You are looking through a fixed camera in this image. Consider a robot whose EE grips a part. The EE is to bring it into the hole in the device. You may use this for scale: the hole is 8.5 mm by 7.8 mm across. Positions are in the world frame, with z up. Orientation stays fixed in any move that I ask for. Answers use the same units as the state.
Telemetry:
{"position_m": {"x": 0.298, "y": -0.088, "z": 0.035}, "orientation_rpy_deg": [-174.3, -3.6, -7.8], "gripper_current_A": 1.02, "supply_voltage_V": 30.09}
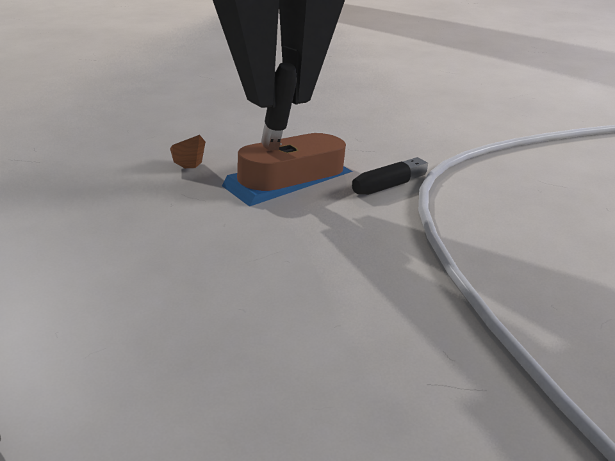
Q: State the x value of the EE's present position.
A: 0.298
